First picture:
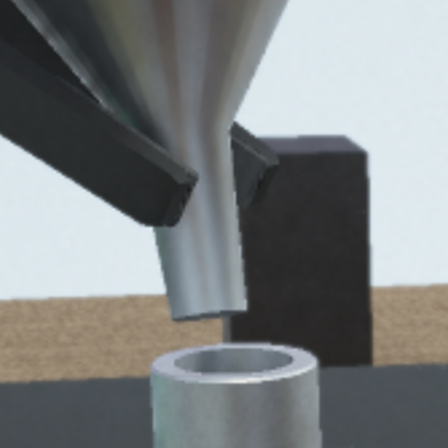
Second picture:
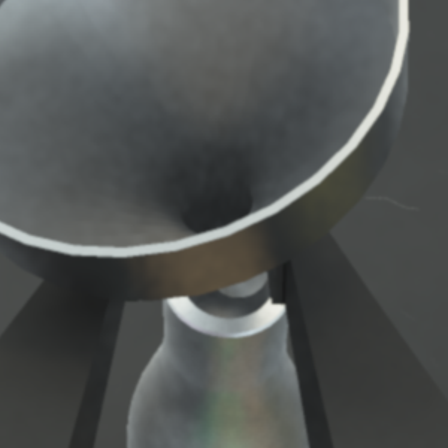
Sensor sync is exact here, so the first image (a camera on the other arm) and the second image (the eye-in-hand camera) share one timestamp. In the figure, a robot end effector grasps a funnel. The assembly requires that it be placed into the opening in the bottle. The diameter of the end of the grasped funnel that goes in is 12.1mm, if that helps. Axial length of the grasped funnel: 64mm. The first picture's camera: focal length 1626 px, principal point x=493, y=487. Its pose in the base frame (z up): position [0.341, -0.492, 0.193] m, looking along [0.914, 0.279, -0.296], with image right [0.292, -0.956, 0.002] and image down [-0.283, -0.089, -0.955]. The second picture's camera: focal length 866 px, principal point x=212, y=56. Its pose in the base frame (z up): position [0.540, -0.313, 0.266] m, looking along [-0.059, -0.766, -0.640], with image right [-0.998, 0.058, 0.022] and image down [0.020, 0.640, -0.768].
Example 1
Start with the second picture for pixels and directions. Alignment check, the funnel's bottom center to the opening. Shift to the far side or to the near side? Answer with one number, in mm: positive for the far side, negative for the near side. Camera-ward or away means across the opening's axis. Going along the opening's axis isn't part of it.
2
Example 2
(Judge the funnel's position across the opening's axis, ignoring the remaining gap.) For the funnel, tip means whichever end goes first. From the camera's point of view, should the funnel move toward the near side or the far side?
Toward the far side.
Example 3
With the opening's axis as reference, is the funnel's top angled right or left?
left
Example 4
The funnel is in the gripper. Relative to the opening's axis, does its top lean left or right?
left
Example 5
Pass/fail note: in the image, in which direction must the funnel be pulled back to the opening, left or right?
Left
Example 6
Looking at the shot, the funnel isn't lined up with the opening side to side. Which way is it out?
Right
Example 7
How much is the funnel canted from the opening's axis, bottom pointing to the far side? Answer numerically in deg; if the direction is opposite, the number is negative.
14
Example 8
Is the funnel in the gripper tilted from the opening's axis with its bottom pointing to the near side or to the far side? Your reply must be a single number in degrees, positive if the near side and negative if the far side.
-14
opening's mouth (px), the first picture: x=234, y=360
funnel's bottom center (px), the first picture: x=209, y=315
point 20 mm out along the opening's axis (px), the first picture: x=227, y=204
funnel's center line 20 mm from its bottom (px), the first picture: x=185, y=160
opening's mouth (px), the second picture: x=228, y=278
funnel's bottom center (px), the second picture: x=239, y=268
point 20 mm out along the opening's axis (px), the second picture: x=232, y=198
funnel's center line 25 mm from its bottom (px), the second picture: x=212, y=195
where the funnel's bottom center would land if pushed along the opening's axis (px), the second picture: x=237, y=290
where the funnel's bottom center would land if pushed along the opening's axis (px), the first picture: x=211, y=361
